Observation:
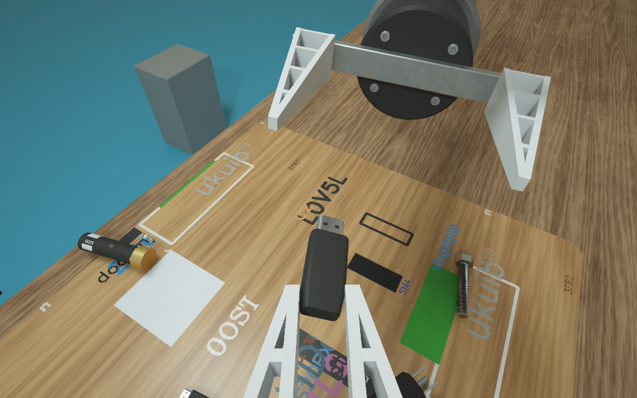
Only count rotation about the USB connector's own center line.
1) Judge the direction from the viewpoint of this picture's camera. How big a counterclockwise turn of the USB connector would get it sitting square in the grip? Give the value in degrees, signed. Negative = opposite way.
16
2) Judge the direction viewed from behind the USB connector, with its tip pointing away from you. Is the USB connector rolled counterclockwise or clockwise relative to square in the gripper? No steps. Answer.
Clockwise
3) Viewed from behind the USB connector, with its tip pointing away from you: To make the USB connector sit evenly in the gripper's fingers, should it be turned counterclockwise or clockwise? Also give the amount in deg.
Counterclockwise, 16 deg
